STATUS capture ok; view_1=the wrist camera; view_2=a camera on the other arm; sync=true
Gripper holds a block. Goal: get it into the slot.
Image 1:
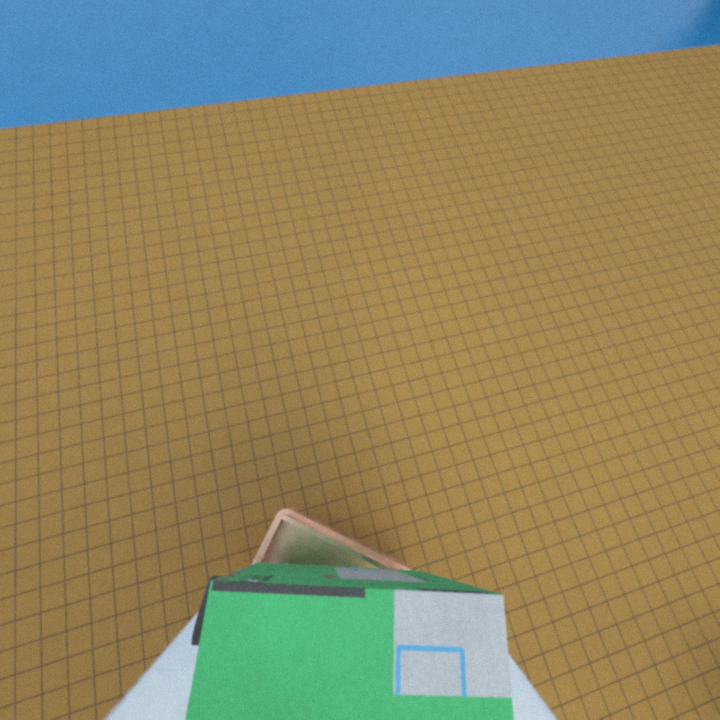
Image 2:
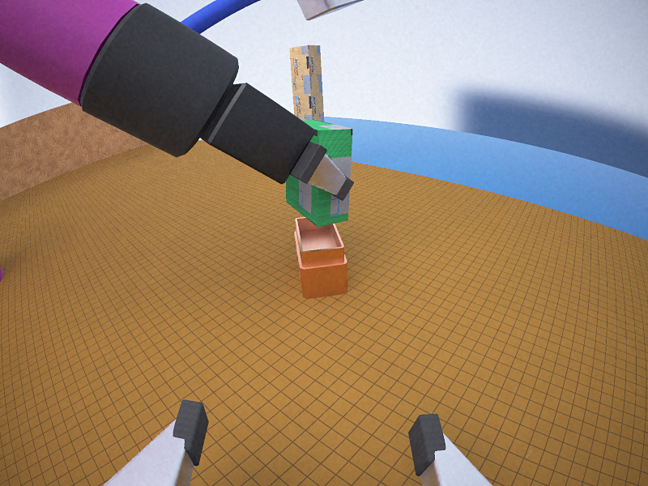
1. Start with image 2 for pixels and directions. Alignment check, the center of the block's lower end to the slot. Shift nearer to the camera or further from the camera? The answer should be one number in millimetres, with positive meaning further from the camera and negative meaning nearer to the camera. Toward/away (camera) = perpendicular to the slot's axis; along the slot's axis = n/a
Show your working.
Leading end at x=315, y=210, slot at x=317, y=231
Gap along the axis ≈ 19.0 mm
Pushed straight in, it lands at x=316, y=232
Its miss has a component of 1.2 px nearer to the camera
Scale that way ≈ 0.57 px/mm
Offset = 1.2 / 0.57 = 2.1 mm
Final answer: 2.1
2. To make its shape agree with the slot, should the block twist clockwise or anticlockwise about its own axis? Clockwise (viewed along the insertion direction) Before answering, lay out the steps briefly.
Across its leading end, its midline runs from x=300, y=213 to x=329, y=208
Matched to the slot, that would run from x=298, y=211 to x=331, y=210
So it's rolled about 21° anticlockwise
Final answer: Clockwise
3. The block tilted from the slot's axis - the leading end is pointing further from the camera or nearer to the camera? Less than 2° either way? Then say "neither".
neither
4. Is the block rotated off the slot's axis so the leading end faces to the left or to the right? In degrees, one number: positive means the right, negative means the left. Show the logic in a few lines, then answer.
Leading end at x=315, y=210
50 mm back along its center line: x=316, y=146
If it were straight, that would be at x=310, y=147
The difference has a component of 5.3 px to the right
At about 1.39 px/mm, that's 5.3 / 1.39 = 3.8 mm
Its tail end leans asin(3.8 / 50) = 4° that way, so its leading end points to the left
Final answer: -4
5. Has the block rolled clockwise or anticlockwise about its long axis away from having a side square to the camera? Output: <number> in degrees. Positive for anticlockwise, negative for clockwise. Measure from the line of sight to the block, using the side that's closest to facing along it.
29
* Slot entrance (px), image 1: x=332, y=592
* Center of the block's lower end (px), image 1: x=338, y=610
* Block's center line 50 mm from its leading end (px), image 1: x=349, y=649
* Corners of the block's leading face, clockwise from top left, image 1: x=258, y=562, x=420, y=570, x=421, y=662, x=245, y=656
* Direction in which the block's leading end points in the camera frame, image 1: [-0.10, 0.42, 0.90]
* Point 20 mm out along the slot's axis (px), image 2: x=315, y=208
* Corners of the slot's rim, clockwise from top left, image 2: x=296, y=218, x=329, y=215, x=341, y=246, x=302, y=251
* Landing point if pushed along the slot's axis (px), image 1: x=336, y=597
